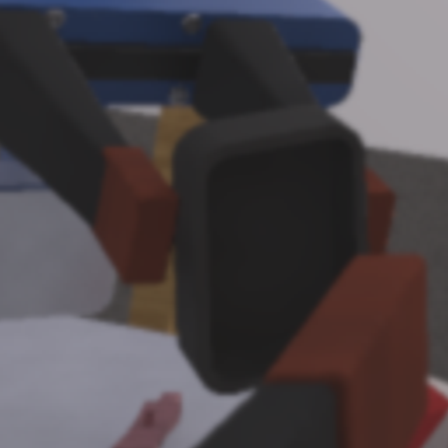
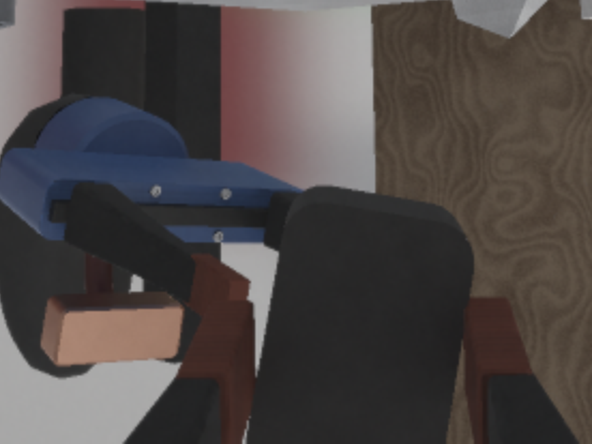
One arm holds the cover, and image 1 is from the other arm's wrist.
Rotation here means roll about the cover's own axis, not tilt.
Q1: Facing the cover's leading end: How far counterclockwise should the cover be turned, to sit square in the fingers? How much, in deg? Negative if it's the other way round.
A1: -11
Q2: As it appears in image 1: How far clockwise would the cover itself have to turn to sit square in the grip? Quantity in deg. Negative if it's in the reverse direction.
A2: +11
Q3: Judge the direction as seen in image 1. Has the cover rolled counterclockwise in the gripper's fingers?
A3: Yes
